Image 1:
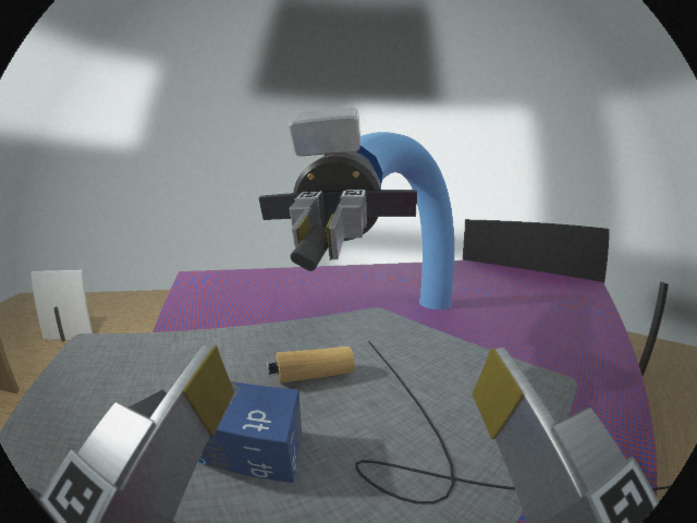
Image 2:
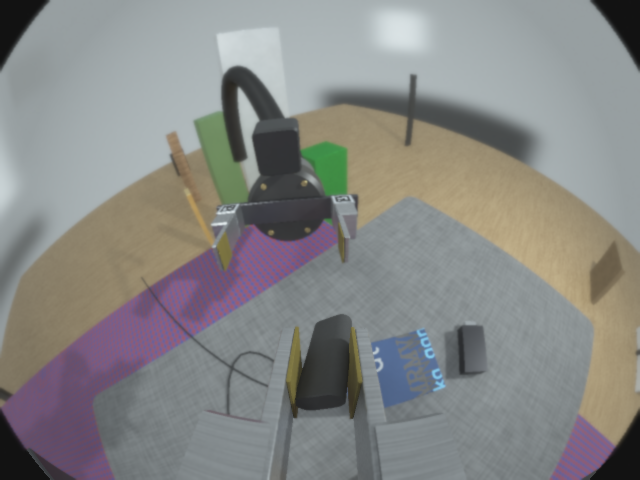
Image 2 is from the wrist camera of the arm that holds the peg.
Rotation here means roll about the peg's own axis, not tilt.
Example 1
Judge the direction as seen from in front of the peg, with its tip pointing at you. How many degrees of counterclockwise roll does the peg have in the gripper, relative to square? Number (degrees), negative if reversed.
-29
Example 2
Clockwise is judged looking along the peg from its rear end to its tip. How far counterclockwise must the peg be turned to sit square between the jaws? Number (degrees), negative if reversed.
-29
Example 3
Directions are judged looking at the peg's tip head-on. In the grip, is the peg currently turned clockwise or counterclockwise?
Clockwise
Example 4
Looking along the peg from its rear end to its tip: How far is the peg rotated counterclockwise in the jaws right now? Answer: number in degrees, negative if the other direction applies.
29
